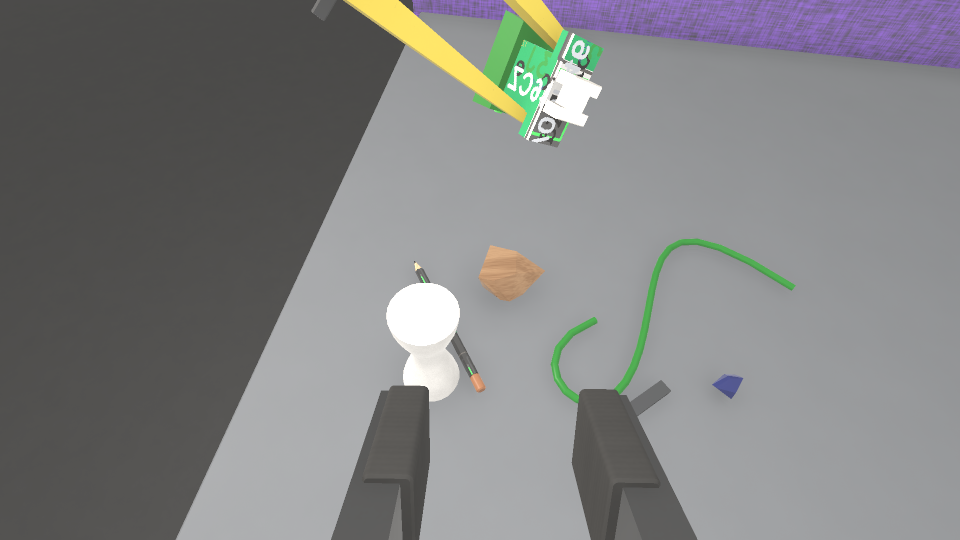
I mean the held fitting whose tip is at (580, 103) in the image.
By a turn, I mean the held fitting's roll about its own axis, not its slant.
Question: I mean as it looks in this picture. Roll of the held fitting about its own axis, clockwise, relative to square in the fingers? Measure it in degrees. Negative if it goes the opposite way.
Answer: -18
